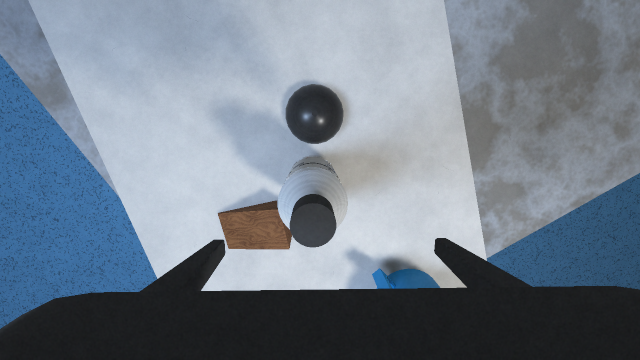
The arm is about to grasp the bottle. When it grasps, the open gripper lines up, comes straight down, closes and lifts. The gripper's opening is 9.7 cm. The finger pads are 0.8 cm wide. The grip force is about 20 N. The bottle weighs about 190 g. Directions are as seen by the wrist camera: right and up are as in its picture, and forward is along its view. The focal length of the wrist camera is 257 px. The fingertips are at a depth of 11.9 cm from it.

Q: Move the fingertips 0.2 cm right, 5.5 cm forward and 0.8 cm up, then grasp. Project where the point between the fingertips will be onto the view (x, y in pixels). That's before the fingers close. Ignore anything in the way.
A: (330, 212)

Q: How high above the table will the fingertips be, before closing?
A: 12.3 cm

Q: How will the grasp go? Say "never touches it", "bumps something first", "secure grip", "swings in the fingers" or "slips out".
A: secure grip
